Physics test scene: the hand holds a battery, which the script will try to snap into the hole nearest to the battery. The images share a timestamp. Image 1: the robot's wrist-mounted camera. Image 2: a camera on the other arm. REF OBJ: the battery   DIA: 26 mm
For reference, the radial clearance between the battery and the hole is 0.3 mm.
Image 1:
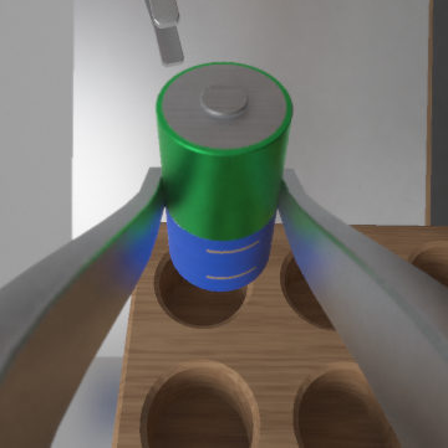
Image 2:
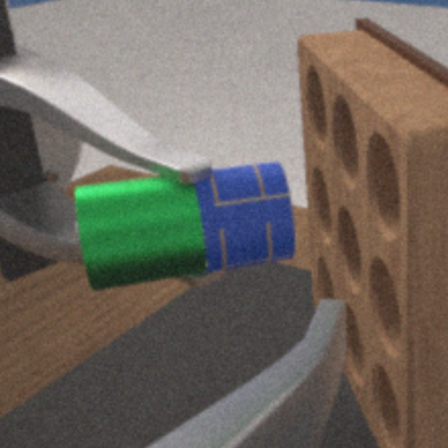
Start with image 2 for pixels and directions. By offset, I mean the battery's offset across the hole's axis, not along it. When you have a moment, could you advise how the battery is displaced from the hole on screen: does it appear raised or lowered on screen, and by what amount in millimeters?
Lowered, 2.5 mm
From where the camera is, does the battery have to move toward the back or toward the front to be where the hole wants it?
front
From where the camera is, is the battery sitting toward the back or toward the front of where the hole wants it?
back
